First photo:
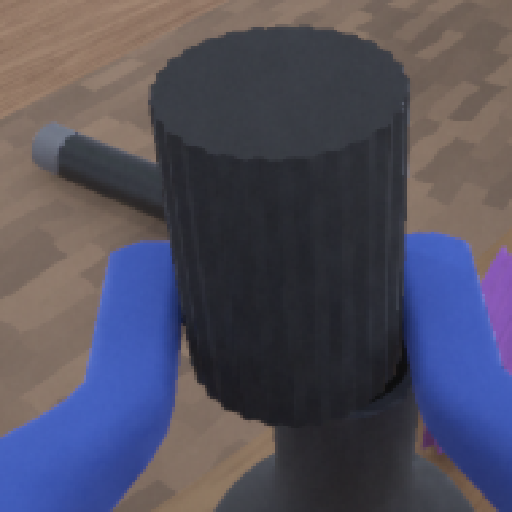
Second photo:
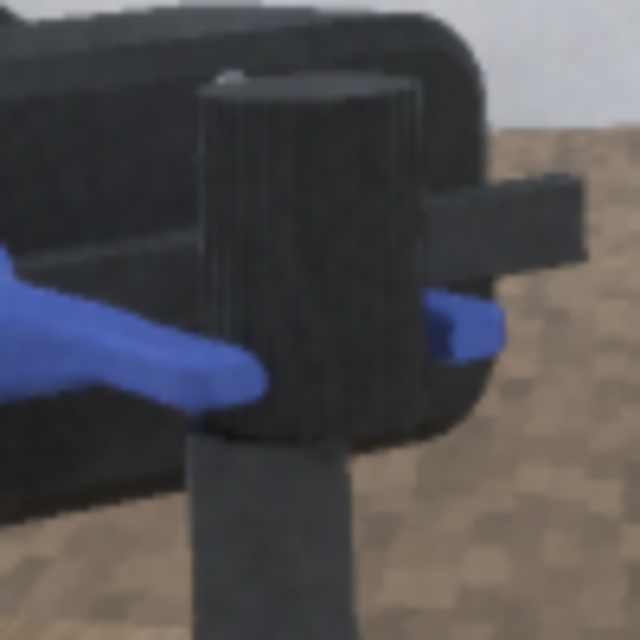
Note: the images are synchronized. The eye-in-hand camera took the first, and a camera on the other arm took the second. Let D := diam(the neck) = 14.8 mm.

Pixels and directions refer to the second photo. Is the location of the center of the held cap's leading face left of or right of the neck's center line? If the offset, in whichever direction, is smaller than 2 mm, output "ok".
right
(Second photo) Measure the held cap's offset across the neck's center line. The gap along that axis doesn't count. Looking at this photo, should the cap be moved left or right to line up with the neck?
It should be moved left.
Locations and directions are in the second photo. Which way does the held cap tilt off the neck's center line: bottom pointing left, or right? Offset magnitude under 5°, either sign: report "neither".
neither
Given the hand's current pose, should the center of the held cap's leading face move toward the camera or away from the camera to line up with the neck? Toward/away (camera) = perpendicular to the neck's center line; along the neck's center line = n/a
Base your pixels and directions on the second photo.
toward
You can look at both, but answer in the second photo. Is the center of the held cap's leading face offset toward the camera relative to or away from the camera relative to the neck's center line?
away
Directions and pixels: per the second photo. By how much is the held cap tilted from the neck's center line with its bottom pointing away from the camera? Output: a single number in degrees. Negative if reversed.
0
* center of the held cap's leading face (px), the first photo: [295, 346]
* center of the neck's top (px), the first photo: [345, 357]
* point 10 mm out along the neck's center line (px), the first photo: [345, 285]
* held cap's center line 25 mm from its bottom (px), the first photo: [281, 137]
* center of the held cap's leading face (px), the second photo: [316, 413]
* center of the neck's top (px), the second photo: [265, 425]
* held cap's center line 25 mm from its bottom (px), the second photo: [308, 141]
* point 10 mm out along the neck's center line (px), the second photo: [260, 317]
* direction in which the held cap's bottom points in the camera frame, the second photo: [0.05, 0.99, 0.15]
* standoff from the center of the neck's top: 0.7 mm
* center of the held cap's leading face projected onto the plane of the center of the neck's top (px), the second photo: [316, 420]
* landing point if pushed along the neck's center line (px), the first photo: [295, 351]
